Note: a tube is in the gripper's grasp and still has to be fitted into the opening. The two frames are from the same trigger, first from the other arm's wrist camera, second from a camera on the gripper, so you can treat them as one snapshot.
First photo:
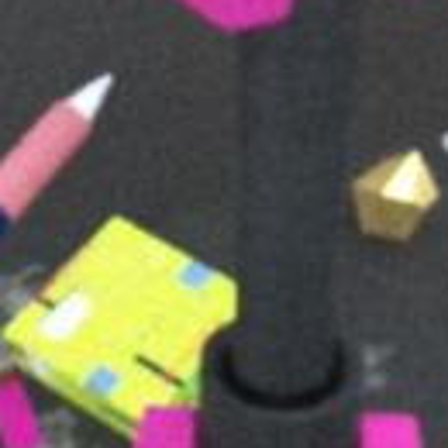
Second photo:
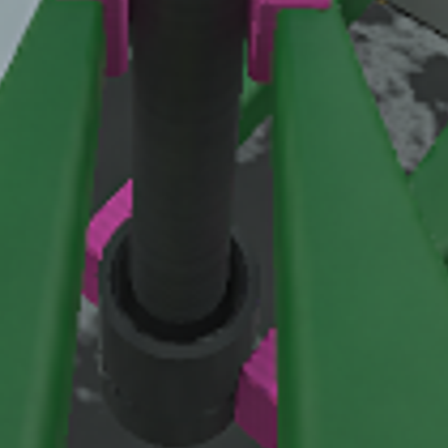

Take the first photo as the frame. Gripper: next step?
It's lined up and straight, so slide it straight in.
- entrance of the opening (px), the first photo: x=281, y=361
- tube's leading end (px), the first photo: x=281, y=360
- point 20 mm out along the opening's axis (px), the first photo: x=288, y=232
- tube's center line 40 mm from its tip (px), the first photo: x=297, y=78
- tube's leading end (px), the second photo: x=179, y=275
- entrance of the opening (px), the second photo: x=179, y=276
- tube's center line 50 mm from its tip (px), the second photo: x=189, y=24
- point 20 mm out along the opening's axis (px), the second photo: x=182, y=186
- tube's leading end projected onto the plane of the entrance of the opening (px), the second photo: x=179, y=276
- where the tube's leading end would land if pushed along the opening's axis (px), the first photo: x=281, y=361
